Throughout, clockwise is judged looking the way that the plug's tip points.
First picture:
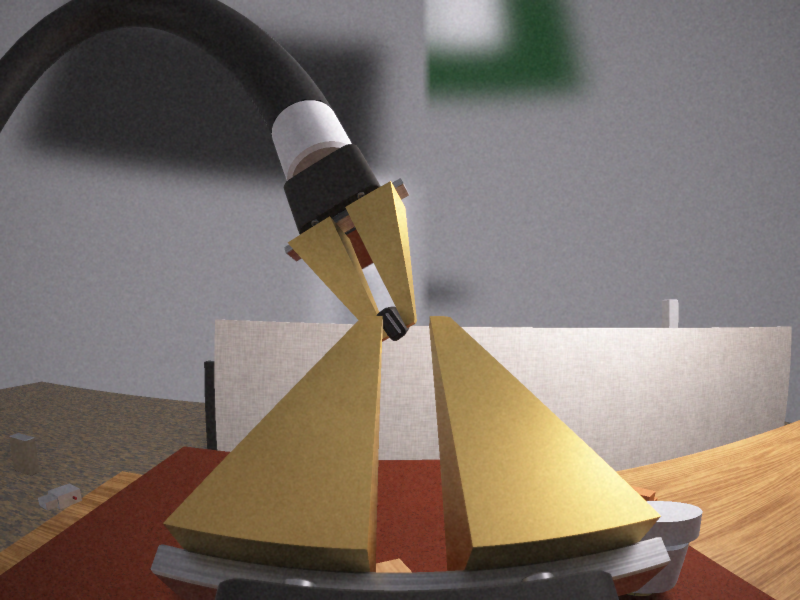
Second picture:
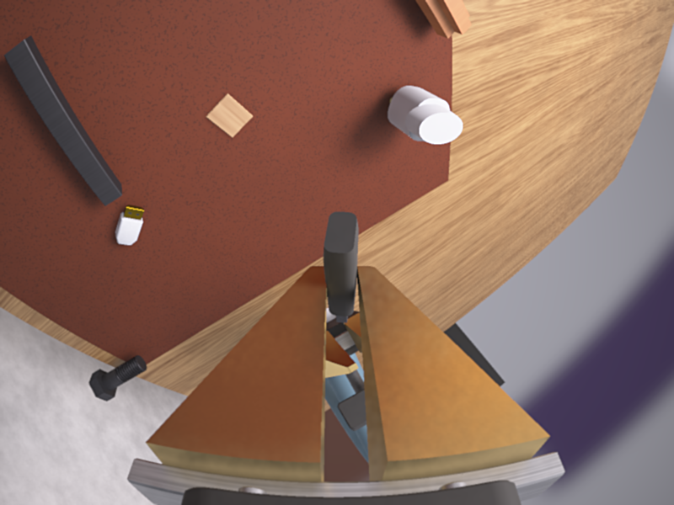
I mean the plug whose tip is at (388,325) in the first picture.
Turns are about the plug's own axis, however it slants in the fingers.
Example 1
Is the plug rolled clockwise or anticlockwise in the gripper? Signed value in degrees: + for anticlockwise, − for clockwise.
-7
